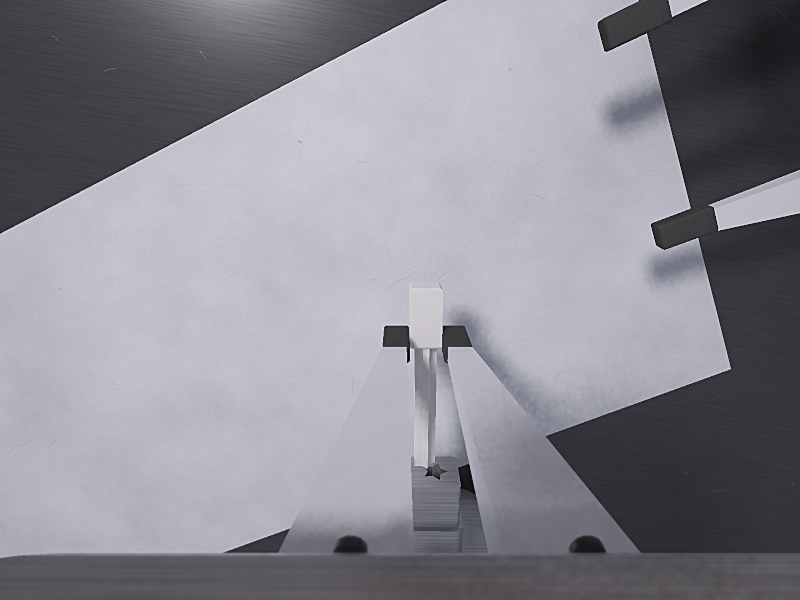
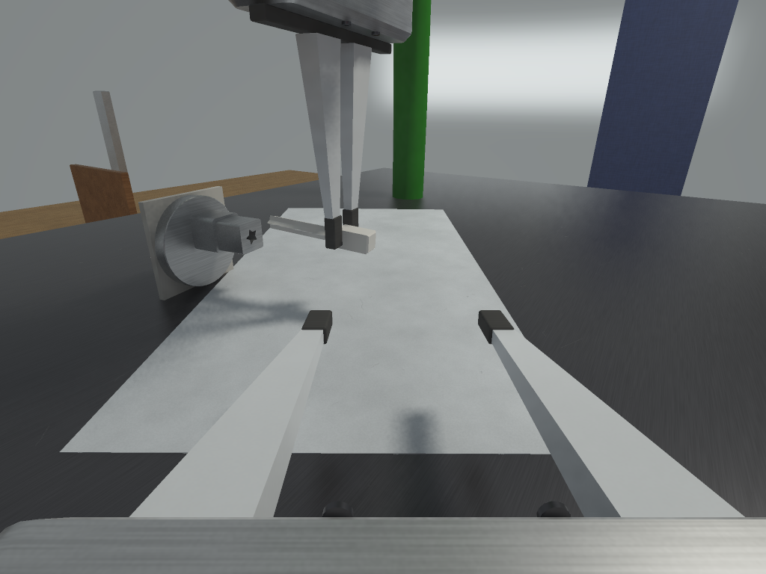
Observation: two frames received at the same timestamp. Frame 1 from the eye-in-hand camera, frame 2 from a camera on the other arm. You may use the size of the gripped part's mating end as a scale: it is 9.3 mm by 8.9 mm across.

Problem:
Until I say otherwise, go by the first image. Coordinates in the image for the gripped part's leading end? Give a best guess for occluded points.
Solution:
x=423, y=463
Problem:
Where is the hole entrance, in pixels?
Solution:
x=434, y=471
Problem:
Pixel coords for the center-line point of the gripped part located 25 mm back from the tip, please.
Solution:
x=424, y=410
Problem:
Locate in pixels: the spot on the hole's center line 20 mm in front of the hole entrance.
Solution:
x=435, y=434
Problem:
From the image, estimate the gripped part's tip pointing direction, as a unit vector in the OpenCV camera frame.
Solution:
[0.00, 0.97, 0.25]
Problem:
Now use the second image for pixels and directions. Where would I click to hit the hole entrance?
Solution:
x=252, y=236
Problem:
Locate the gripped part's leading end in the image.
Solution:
x=271, y=221
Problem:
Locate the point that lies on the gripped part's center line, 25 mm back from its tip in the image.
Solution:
x=301, y=227
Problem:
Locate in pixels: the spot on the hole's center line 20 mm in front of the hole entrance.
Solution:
x=274, y=240
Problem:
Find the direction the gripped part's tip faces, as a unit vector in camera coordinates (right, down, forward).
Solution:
[-0.91, -0.23, 0.34]
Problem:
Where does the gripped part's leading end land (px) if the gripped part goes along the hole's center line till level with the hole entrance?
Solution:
x=255, y=219
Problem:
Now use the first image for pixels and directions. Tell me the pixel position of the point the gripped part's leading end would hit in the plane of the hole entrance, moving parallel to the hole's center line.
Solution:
x=422, y=488
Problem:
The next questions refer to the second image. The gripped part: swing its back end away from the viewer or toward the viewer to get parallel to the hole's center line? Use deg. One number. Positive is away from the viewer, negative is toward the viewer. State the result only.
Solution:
-1.4
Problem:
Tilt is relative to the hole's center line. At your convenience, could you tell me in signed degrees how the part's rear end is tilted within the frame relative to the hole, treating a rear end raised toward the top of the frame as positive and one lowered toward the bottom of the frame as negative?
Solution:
-3.5°
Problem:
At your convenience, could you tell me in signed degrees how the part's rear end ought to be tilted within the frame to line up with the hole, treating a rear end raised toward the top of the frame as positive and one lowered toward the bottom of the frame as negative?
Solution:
+3.5°
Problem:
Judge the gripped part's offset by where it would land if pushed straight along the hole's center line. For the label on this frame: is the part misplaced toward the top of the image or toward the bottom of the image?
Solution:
Top
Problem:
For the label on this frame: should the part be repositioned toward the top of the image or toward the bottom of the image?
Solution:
Bottom
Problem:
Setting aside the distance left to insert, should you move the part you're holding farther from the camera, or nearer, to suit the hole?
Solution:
Nearer
